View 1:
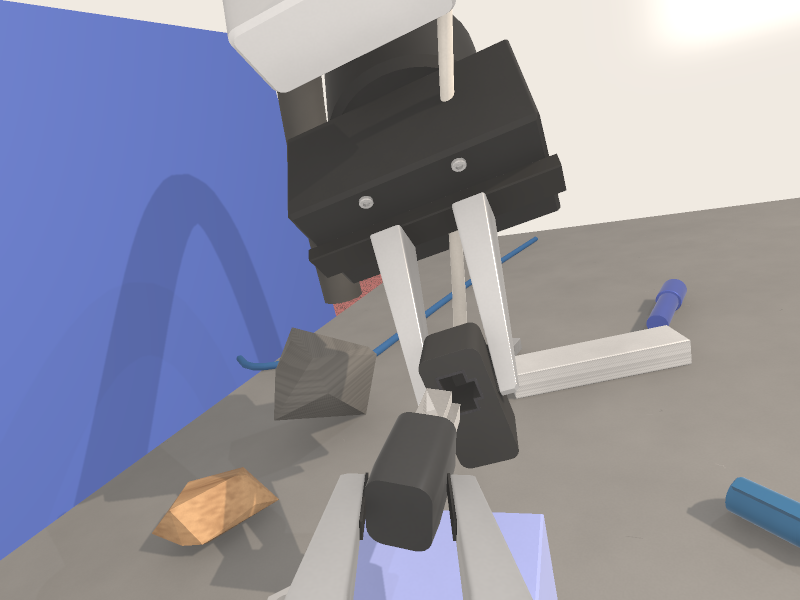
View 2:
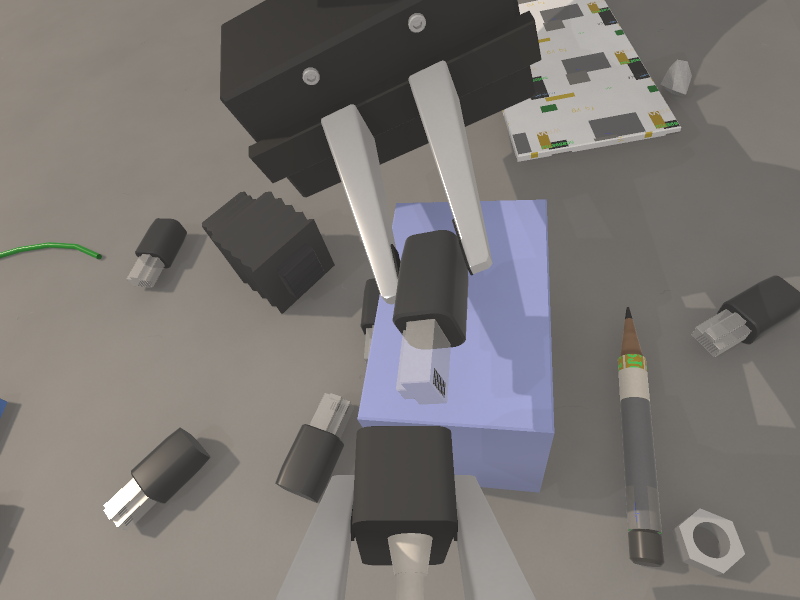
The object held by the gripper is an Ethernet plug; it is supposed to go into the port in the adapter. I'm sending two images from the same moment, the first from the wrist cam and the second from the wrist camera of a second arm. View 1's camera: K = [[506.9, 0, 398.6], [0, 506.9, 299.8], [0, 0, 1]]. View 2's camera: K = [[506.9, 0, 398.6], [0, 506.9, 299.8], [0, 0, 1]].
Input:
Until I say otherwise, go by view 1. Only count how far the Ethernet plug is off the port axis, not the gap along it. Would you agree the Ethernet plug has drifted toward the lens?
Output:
Yes
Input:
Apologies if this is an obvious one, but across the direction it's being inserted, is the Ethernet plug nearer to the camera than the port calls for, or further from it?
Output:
nearer
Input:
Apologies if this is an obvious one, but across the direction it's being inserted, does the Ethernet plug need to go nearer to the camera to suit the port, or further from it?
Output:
further
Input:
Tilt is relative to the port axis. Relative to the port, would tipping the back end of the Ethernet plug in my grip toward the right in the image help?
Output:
Yes
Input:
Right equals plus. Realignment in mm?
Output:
4.7 mm
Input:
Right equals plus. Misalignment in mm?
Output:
-4.7 mm
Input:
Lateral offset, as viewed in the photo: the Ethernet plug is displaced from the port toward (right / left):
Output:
Left
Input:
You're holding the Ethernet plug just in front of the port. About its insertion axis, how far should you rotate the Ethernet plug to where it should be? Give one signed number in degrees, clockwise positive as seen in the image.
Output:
-22°
